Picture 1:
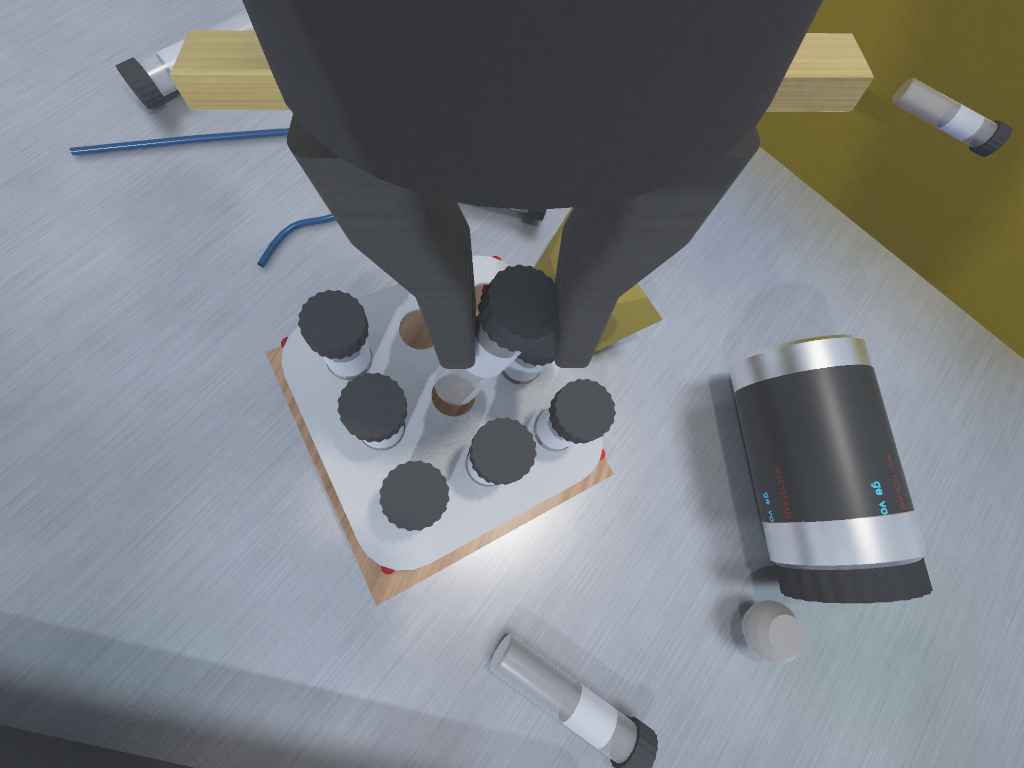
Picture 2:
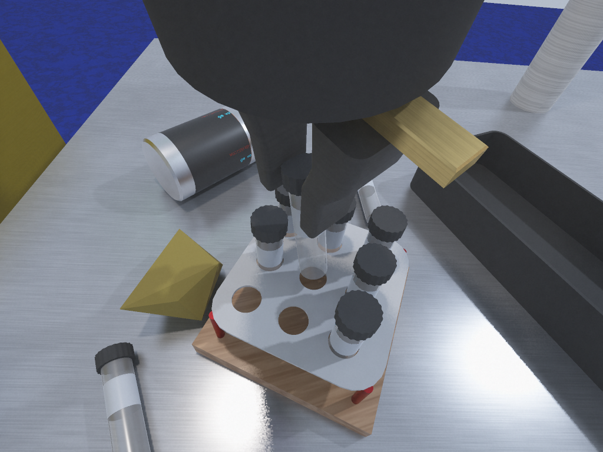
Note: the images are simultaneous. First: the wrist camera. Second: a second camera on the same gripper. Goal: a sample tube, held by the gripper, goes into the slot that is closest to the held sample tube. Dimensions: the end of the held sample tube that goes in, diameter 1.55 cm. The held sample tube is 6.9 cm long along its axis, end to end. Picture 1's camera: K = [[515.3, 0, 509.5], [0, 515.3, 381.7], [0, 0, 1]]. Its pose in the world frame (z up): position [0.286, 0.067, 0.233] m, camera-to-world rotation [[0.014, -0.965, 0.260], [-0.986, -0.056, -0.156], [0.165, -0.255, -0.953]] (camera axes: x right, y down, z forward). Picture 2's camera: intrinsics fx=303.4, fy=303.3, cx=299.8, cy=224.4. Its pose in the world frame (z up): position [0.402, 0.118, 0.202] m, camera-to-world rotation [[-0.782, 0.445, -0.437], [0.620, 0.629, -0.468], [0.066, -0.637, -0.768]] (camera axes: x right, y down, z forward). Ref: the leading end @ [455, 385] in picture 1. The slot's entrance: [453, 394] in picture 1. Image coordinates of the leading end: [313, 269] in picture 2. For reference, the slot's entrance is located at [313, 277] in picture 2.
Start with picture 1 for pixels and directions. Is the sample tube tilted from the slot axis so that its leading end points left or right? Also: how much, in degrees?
10 degrees left
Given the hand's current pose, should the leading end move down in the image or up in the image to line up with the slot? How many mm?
1.1 mm down
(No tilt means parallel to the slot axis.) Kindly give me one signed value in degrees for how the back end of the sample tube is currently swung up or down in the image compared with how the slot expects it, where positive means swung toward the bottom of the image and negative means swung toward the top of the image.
-3°
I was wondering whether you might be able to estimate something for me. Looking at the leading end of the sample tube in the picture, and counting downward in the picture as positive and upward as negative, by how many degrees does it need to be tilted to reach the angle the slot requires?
-3°
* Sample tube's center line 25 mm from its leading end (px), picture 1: [475, 362]
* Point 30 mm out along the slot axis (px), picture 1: [459, 372]
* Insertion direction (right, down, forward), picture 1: [-0.17, 0.25, 0.95]
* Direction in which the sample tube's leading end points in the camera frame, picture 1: [-0.34, 0.29, 0.89]
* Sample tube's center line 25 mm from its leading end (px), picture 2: [310, 239]
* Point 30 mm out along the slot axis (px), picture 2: [318, 248]
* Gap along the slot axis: 10.1 mm
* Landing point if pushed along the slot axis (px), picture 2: [311, 278]
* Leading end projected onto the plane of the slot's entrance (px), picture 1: [453, 391]
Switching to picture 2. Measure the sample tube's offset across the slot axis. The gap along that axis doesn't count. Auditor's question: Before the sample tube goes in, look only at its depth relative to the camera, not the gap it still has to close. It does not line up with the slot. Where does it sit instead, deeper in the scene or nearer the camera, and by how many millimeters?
Nearer the camera, 0.9 mm
